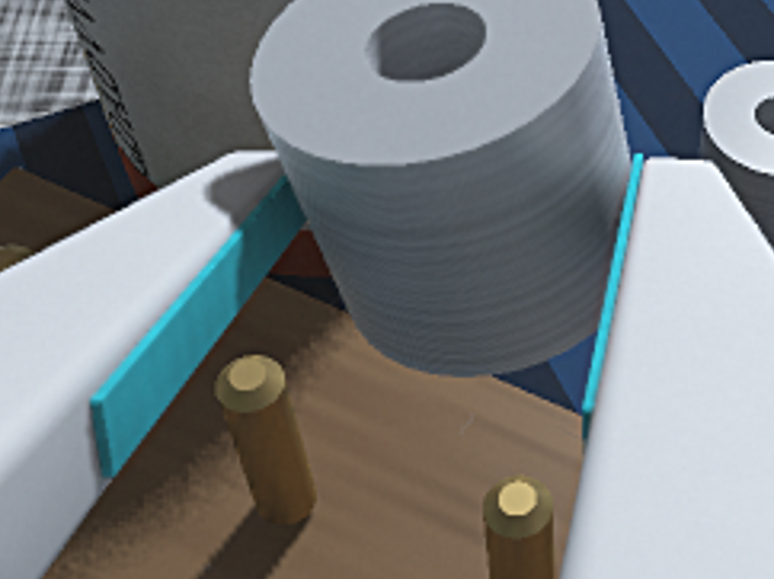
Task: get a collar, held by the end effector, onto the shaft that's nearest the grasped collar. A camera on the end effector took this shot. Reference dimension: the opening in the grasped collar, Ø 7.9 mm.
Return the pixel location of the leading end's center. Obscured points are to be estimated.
[496, 257]
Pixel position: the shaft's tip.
[517, 498]
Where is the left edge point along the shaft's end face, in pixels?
[498, 500]
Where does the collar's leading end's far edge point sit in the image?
[492, 155]
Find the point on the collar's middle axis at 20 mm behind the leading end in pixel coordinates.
[429, 53]
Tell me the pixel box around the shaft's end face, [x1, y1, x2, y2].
[498, 481, 536, 515]
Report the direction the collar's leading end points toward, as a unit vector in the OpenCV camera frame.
[0.10, 0.69, 0.72]
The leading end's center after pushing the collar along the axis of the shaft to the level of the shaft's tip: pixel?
[512, 508]
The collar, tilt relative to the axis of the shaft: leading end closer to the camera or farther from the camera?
closer
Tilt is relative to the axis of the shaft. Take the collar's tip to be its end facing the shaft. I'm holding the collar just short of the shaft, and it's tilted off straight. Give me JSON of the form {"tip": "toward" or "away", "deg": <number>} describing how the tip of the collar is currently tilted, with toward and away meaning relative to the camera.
{"tip": "toward", "deg": 6}
